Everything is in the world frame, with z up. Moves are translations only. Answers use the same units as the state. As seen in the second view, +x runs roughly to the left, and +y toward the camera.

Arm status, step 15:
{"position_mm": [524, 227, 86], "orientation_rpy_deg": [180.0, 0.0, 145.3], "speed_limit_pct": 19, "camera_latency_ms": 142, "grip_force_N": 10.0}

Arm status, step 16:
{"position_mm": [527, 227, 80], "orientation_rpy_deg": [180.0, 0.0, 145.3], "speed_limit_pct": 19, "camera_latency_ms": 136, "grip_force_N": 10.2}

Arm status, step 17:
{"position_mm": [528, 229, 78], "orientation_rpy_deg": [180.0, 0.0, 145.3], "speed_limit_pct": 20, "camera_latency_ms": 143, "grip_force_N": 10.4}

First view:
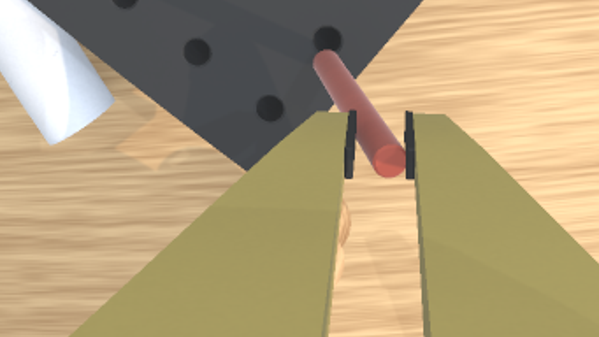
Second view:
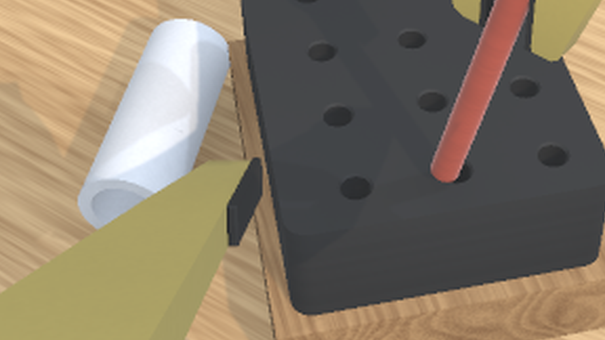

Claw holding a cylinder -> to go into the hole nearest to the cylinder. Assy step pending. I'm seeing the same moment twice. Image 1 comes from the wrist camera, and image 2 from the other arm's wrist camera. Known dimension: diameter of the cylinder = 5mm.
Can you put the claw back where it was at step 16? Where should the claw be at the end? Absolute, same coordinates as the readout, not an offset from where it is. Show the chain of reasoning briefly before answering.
Now at [528, 229, 78]
Move by [-1, -2, 2]
x: 528 - 1 = 527
y: 229 - 2 = 227
z: 78 + 2 = 80
Answer: [527, 227, 80]
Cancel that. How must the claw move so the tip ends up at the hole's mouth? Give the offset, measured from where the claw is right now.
[-2, -3, -3]
